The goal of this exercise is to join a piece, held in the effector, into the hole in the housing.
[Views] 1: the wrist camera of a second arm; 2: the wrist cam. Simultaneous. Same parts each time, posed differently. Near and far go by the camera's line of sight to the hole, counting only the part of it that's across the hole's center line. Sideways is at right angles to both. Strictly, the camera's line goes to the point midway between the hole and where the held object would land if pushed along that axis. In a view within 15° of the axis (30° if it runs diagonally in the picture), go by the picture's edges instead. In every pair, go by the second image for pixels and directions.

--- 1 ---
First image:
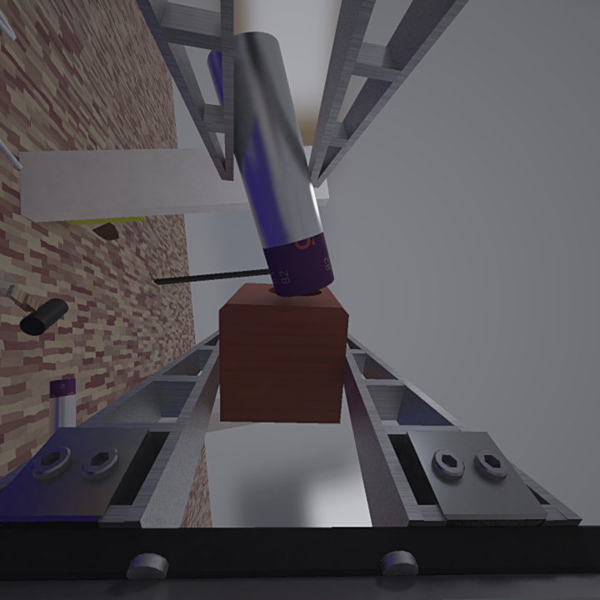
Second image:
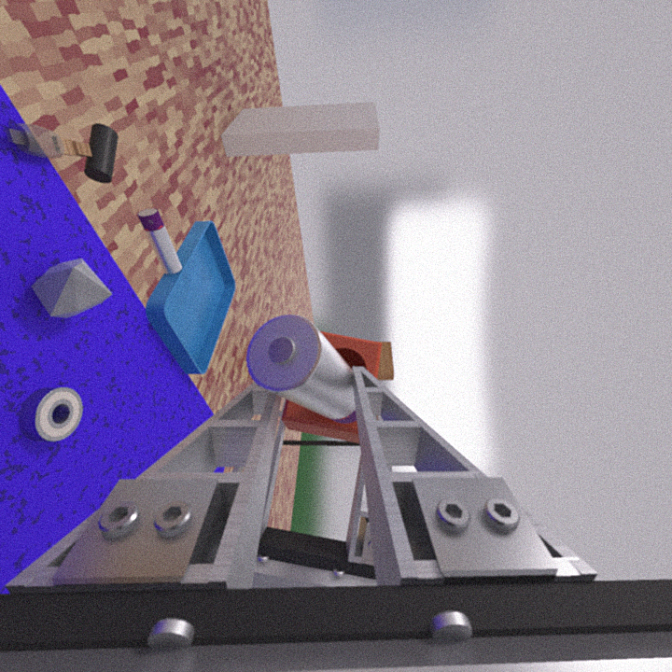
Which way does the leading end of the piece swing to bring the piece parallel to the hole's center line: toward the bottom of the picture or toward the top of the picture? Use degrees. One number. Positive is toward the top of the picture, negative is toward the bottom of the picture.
-1.1
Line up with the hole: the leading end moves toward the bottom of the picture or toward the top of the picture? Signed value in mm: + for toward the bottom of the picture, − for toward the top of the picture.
-15.4

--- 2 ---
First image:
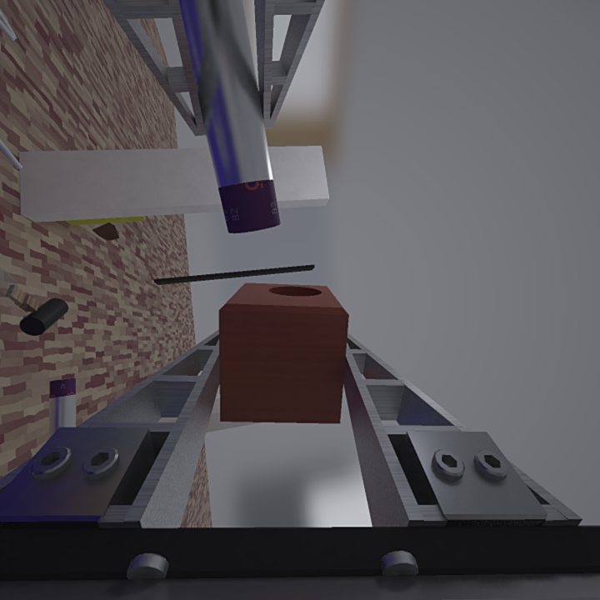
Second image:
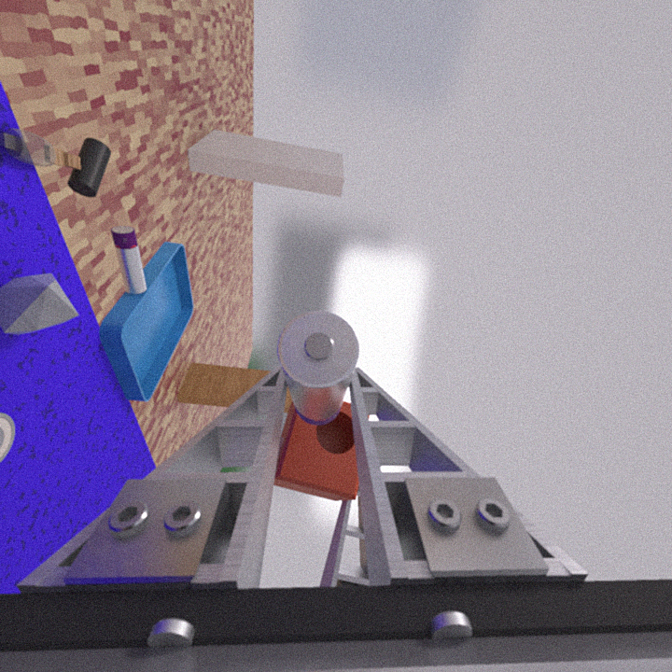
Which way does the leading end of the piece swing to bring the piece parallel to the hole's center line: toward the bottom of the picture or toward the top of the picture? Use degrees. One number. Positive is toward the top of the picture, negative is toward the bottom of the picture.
-5.0
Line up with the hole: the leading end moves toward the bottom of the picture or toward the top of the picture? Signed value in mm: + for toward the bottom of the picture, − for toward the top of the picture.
8.1

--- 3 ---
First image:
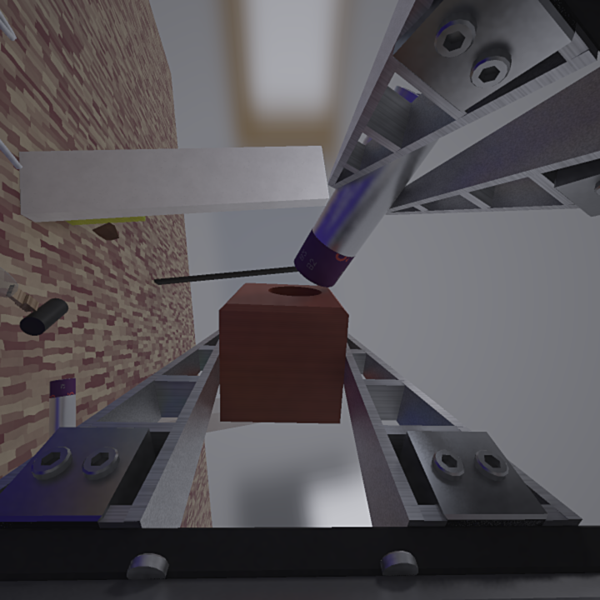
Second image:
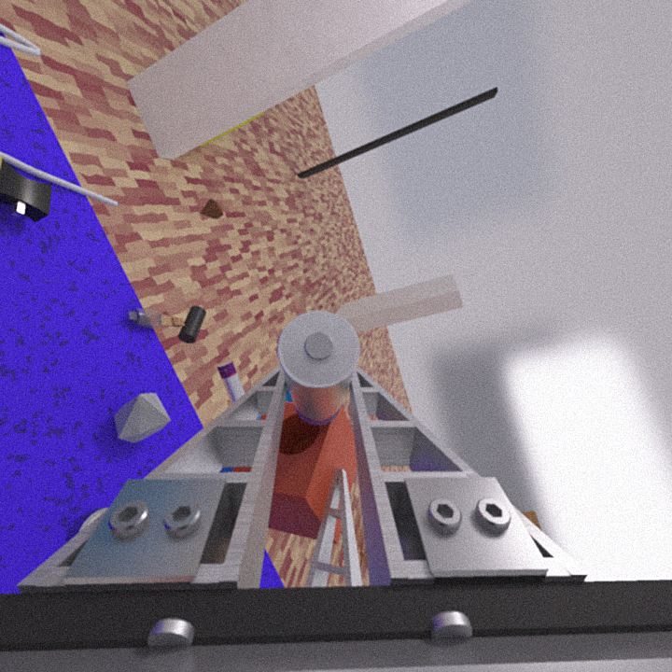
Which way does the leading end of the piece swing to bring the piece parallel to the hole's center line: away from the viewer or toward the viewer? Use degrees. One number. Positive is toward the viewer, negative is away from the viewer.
34.4
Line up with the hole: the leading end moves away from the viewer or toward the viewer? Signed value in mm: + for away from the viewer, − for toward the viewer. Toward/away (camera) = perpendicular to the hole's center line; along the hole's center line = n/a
-3.6

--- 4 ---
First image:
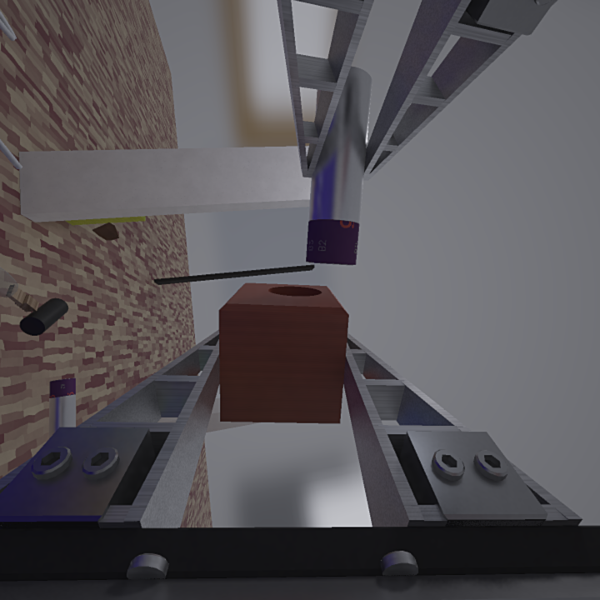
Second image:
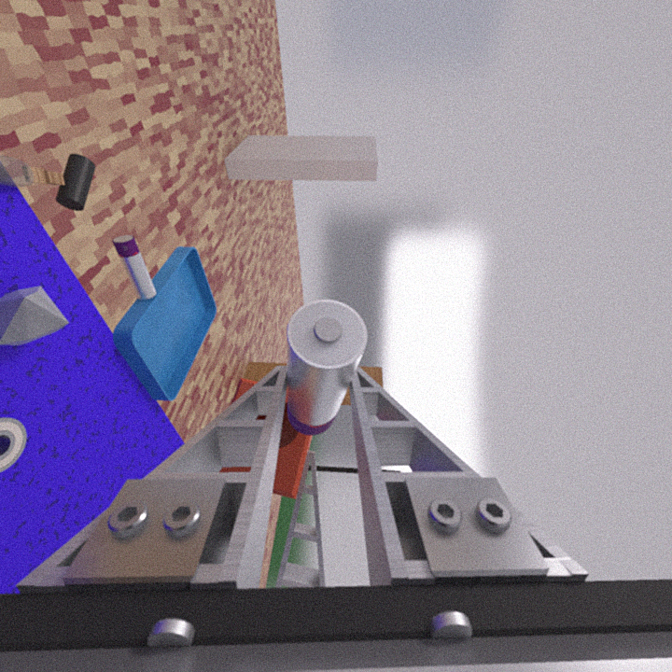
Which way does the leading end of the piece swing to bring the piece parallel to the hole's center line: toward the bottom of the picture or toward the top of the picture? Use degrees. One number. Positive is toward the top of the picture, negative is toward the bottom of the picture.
3.8
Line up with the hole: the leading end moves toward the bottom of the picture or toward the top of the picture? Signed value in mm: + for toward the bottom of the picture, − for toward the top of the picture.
3.6

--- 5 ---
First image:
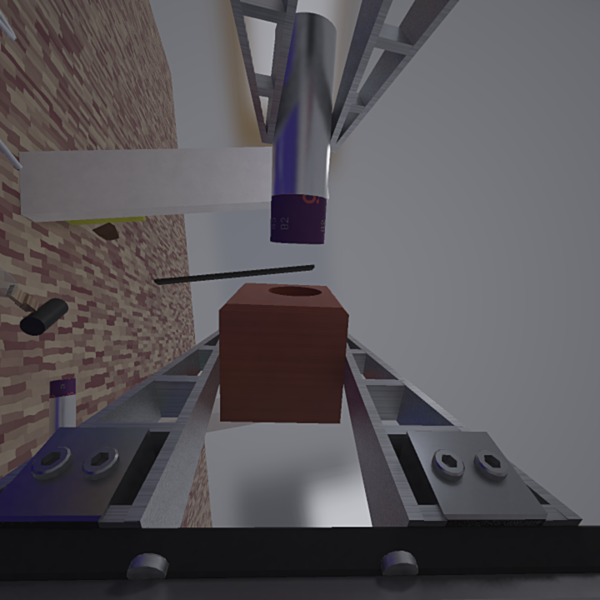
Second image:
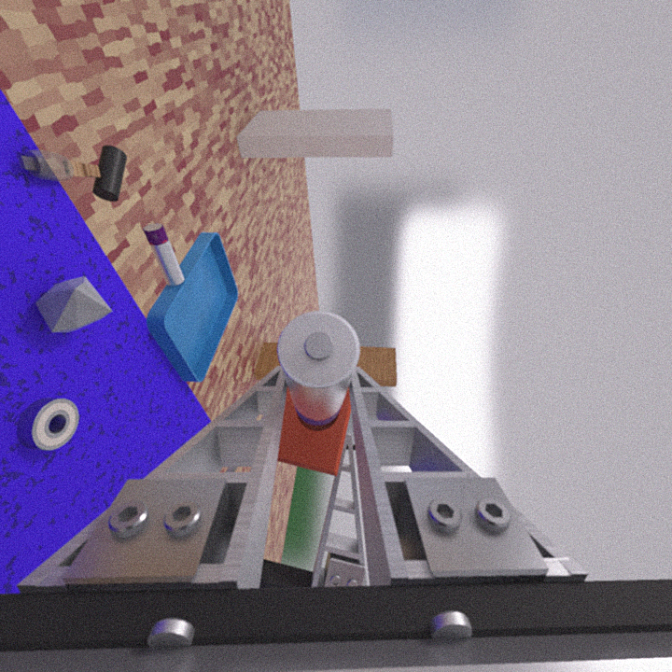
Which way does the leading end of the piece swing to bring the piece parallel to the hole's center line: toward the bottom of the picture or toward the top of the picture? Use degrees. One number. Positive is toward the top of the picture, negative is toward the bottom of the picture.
0.0
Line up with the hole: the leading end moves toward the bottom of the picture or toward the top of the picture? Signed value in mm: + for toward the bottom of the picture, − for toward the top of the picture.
0.0
